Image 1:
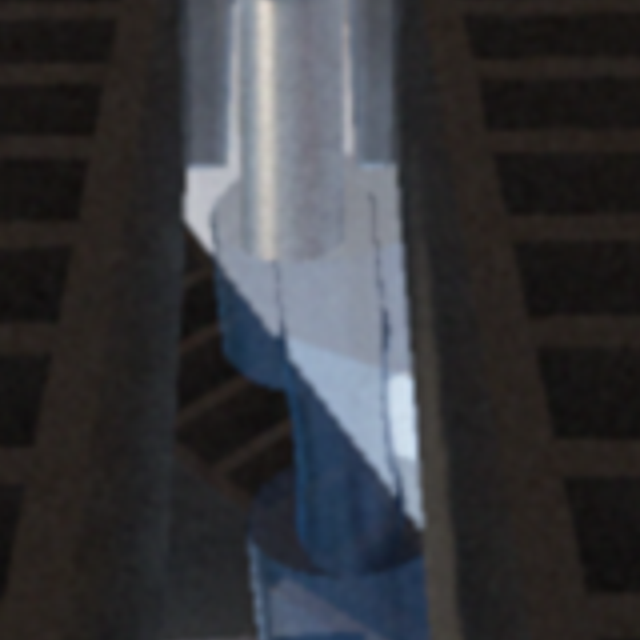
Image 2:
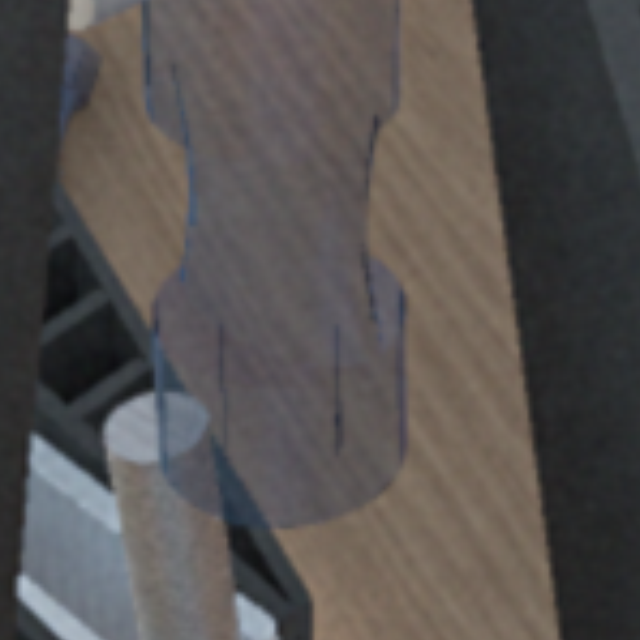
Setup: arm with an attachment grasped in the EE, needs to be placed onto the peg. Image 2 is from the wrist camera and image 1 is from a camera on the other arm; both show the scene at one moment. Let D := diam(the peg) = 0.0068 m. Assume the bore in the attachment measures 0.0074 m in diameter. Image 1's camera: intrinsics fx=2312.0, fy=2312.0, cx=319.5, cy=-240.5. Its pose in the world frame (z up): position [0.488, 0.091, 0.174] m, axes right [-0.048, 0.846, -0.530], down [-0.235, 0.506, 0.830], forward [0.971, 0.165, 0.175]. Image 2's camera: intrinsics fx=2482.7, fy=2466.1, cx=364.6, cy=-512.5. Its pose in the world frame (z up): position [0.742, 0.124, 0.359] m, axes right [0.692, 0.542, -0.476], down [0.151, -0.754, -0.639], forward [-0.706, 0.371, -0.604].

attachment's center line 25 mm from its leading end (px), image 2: (273, 96)
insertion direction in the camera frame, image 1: [-0.01, -0.97, -0.24]
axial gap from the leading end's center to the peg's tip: 2 mm
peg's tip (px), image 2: (155, 426)
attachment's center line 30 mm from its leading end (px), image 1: (357, 567)
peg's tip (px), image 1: (292, 238)
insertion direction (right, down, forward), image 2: [0.11, 0.94, 0.31]
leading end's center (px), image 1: (320, 202)
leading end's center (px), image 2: (282, 445)
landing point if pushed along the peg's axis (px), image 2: (286, 474)
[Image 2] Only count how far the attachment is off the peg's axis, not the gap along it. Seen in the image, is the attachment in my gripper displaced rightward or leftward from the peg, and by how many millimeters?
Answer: Rightward, 8 mm
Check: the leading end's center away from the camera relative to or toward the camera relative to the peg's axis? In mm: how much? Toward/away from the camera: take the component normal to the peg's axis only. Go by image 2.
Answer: toward, 7 mm
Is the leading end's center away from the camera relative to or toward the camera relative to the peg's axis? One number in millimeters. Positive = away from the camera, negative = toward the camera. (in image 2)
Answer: -7
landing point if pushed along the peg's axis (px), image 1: (320, 173)
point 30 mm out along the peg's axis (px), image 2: (89, 27)
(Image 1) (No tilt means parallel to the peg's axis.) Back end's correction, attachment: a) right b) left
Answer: b
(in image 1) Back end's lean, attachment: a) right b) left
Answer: a
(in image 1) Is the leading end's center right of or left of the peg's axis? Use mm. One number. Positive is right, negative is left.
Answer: 2
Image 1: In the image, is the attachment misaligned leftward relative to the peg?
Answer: No
